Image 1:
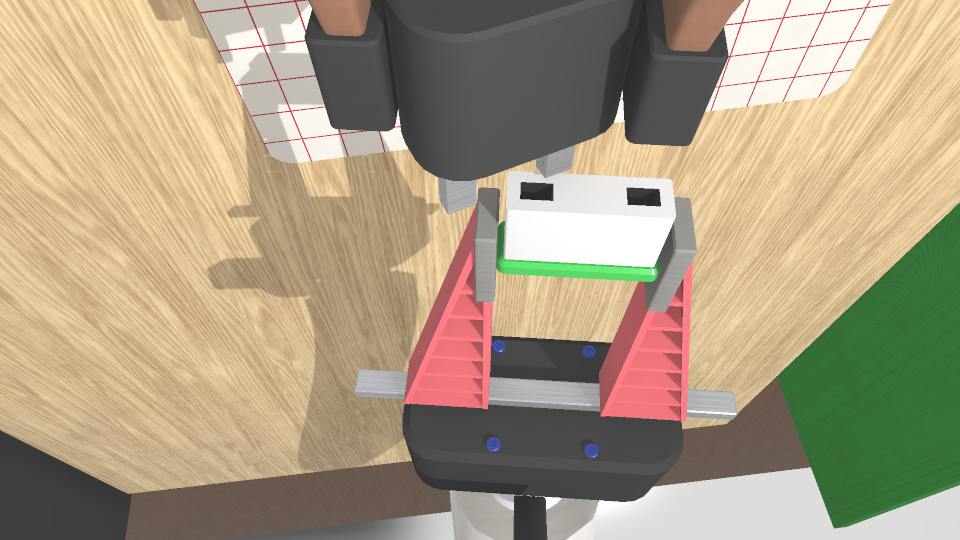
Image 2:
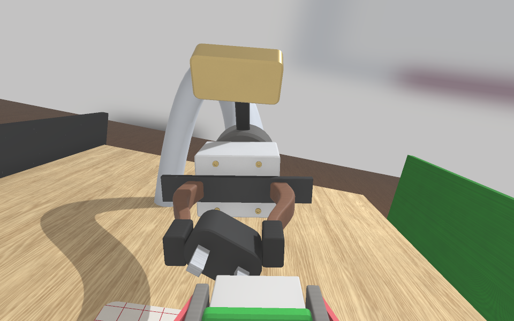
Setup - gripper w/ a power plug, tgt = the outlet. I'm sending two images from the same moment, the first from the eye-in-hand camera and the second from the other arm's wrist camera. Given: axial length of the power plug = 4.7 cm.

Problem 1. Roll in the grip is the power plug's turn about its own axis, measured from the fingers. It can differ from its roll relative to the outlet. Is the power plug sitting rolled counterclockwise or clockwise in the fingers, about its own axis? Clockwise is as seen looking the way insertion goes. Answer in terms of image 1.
Counterclockwise
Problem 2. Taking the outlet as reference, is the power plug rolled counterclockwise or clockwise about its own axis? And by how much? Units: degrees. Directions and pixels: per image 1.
29.9 degrees counterclockwise
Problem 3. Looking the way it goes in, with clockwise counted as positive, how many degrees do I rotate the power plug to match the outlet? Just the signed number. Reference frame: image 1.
+29.9
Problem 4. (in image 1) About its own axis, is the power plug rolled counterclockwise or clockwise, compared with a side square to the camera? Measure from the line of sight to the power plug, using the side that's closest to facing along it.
Counterclockwise
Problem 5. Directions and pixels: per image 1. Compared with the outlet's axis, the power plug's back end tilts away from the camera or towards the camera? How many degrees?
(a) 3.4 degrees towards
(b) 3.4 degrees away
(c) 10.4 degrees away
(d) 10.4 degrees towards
b
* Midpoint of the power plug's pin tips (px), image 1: [506, 186]
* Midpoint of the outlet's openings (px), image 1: [590, 194]
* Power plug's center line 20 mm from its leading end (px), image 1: [510, 111]
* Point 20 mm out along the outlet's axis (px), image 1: [606, 125]
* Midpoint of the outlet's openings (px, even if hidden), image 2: [257, 286]
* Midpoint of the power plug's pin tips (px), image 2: [216, 283]
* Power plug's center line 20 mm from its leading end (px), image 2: [222, 259]
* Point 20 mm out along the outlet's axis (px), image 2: [257, 259]
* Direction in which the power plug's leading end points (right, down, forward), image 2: [-0.01, 0.17, -0.99]
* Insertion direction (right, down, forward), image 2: [-0.01, 0.23, -0.97]
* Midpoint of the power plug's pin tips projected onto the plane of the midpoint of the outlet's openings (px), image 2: [216, 285]
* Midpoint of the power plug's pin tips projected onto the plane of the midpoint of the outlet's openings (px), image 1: [506, 190]
